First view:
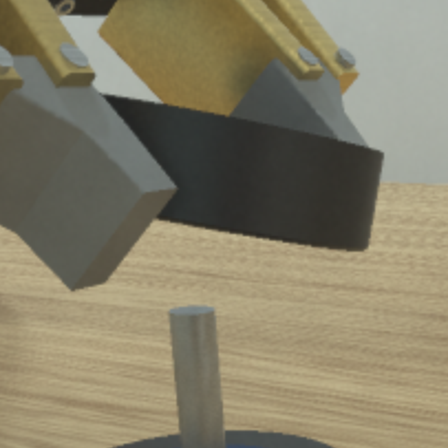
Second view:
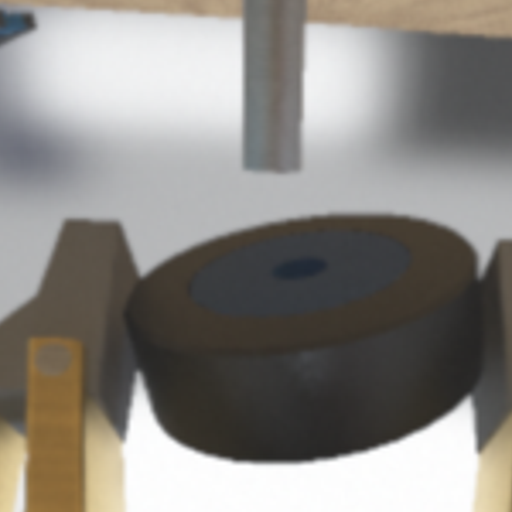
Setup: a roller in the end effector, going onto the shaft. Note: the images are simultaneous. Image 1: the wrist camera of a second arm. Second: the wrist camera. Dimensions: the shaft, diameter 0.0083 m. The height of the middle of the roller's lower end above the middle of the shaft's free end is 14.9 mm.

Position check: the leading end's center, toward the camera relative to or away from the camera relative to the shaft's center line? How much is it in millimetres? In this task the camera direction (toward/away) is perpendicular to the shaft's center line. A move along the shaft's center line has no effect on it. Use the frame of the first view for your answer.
Away, 0.9 mm
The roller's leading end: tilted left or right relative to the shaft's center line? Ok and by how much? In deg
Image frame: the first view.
Left, 12.4°
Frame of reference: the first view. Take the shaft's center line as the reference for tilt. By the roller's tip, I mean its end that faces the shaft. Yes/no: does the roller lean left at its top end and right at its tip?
no
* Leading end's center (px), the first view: [218, 223]
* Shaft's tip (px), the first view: [191, 310]
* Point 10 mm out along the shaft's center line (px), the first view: [187, 254]
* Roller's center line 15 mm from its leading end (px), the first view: [230, 137]
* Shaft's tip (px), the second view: [271, 169]
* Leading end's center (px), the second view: [299, 268]
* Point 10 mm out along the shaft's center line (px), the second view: [270, 240]
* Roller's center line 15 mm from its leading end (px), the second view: [313, 355]
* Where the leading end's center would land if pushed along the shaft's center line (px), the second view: [302, 167]
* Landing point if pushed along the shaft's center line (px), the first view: [224, 307]
